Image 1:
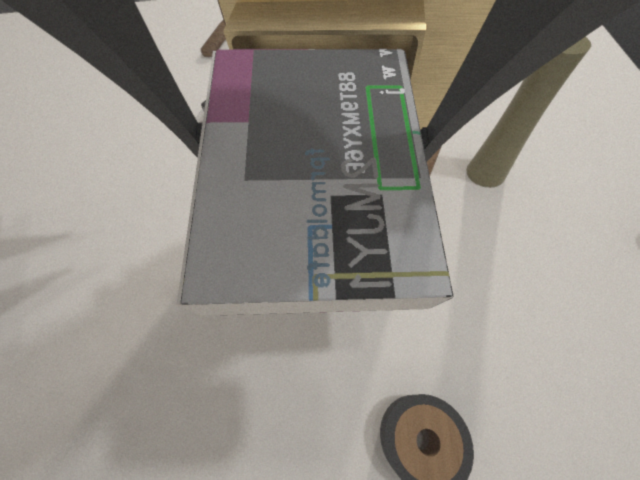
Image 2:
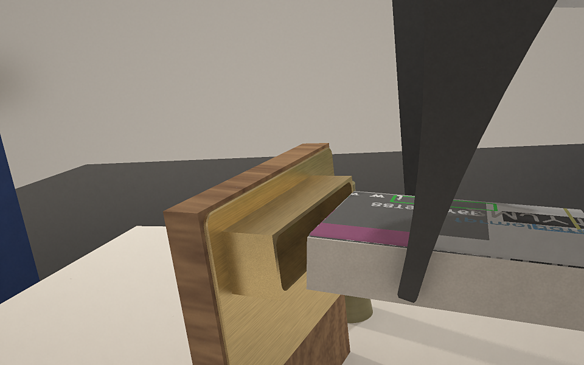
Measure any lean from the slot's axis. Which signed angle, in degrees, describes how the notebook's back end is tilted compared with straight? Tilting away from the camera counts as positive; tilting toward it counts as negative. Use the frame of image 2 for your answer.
+10°
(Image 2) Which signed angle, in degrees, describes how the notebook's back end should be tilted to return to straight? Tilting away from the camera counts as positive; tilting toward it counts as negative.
-10°
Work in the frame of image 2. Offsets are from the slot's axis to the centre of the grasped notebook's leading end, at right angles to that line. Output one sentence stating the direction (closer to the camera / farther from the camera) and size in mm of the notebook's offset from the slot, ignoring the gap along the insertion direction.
The notebook is 4.0 mm closer to the camera.
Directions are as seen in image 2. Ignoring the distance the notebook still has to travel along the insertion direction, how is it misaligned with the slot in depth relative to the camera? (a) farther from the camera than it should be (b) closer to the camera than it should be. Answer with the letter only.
b
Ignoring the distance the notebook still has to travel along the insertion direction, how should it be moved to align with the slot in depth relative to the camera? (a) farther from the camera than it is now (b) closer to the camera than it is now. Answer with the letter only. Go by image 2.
a
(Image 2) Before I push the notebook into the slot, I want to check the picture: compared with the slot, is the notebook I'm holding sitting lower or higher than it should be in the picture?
lower
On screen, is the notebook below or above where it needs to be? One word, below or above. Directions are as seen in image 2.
below
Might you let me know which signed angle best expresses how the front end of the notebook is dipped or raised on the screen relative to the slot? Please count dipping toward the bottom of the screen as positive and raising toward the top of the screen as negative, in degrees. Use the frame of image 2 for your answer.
-2°
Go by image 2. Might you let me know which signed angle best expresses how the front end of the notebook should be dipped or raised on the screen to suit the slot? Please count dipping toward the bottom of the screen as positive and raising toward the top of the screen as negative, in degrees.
+2°
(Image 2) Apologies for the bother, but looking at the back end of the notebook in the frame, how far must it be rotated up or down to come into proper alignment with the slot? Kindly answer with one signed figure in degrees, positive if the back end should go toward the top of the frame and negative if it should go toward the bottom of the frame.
+2°
